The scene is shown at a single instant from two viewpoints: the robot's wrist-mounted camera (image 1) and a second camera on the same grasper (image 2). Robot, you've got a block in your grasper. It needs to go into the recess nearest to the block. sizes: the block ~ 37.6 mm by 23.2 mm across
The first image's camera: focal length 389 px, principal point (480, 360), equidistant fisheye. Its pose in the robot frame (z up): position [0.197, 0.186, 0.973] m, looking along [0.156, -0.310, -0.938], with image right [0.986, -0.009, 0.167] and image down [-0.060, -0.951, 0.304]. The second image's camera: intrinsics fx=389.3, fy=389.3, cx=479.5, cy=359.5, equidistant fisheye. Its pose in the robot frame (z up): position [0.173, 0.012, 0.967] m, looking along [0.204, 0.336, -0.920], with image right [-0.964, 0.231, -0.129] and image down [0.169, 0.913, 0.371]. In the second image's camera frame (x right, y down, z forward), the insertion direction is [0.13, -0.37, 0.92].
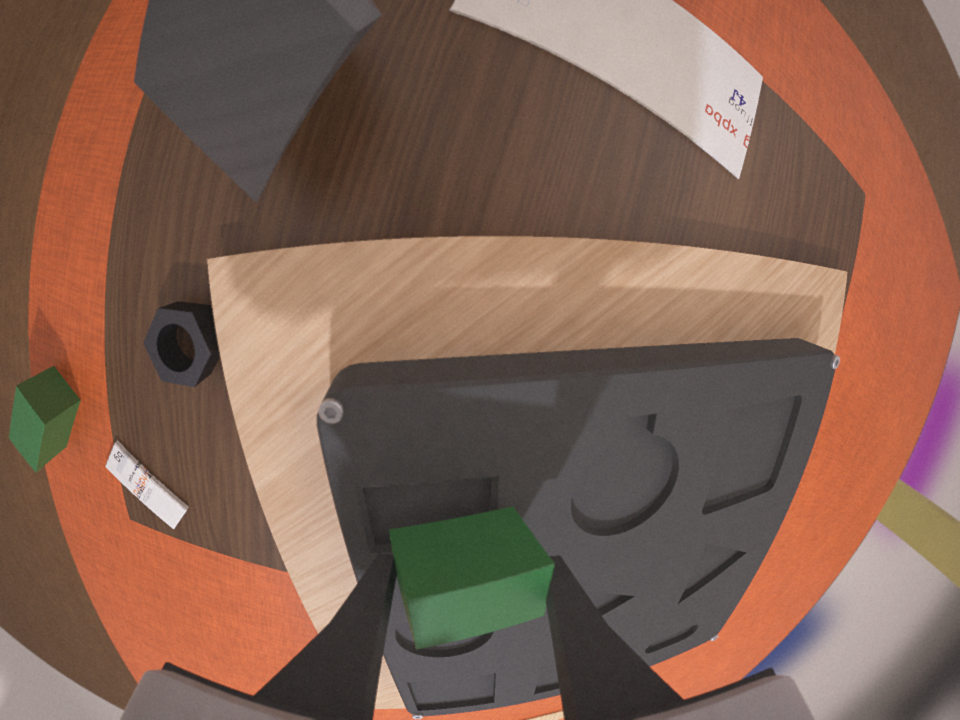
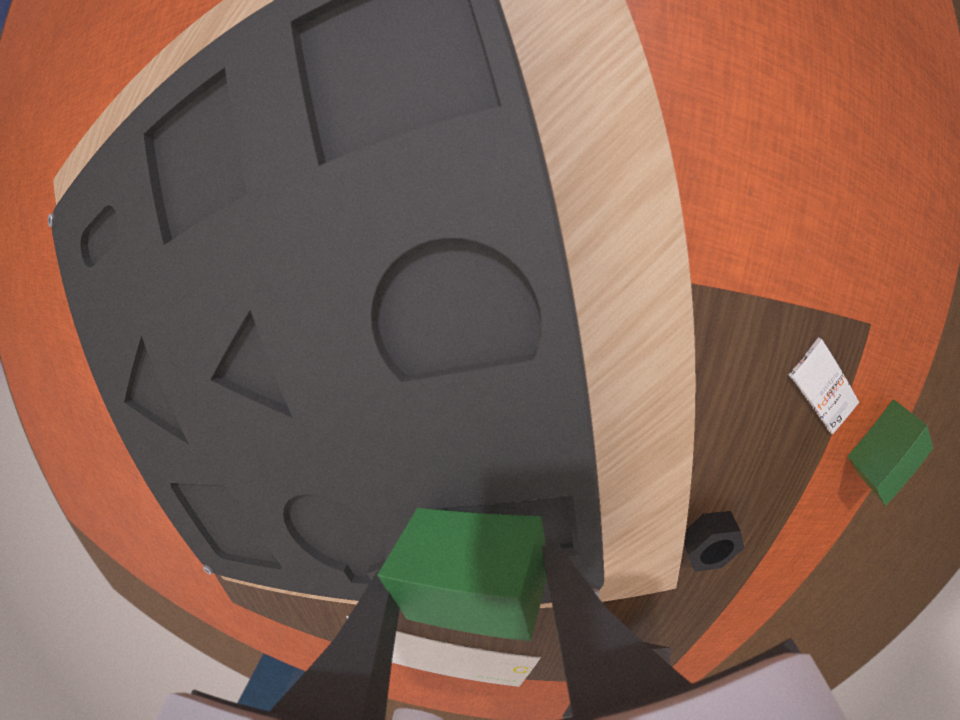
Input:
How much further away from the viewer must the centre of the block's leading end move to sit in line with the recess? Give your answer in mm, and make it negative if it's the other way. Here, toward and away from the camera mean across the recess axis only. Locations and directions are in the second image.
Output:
4.3

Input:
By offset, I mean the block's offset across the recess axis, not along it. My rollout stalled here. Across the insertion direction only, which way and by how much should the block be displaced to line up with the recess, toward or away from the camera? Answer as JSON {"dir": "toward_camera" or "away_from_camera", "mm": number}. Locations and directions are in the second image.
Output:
{"dir": "away_from_camera", "mm": 4.3}

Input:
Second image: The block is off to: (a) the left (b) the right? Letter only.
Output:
a

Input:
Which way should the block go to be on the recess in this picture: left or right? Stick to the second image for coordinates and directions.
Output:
right

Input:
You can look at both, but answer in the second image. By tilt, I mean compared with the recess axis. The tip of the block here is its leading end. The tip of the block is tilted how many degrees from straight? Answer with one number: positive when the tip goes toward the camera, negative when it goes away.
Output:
+4°

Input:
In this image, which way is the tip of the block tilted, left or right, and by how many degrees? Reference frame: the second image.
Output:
Right, 9 degrees

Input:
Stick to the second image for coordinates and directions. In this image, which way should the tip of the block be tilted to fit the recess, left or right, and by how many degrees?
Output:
Left, 9 degrees
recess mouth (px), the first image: (430, 518)
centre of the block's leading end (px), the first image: (454, 546)
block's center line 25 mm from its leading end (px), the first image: (481, 606)
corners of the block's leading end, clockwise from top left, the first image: (389, 529), (512, 505), (508, 558), (397, 582)
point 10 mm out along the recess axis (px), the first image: (432, 540)
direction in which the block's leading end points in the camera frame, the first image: [-0.33, -0.27, 0.90]
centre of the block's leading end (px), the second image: (483, 538)
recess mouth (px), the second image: (510, 534)
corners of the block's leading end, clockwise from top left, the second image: (417, 507), (541, 515), (549, 565), (438, 555)
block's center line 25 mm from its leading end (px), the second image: (456, 606)
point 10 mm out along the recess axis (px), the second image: (507, 557)
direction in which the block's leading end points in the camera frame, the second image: [0.29, -0.41, 0.86]
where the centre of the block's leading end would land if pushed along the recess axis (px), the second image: (486, 522)
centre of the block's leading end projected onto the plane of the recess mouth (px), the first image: (451, 531)

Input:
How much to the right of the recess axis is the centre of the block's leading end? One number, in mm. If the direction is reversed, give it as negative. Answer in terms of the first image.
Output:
6.1

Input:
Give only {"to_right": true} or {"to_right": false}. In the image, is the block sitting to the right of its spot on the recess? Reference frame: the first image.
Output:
{"to_right": true}
